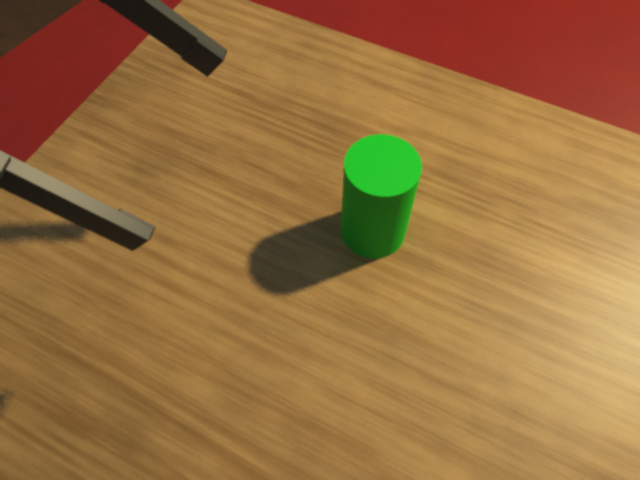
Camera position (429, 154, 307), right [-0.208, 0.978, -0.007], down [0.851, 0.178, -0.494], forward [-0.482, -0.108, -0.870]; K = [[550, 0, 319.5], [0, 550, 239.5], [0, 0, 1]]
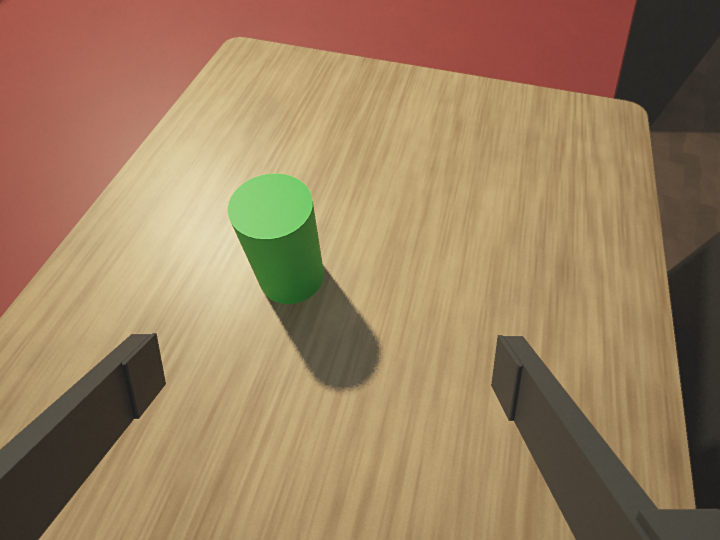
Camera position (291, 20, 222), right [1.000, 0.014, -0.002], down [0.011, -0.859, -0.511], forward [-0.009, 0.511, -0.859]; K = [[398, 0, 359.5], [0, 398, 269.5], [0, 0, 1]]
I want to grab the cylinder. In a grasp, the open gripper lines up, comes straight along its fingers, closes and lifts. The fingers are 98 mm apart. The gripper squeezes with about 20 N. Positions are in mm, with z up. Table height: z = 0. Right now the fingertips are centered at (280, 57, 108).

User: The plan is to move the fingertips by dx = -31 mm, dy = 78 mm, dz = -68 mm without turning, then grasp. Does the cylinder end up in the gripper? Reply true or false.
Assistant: true
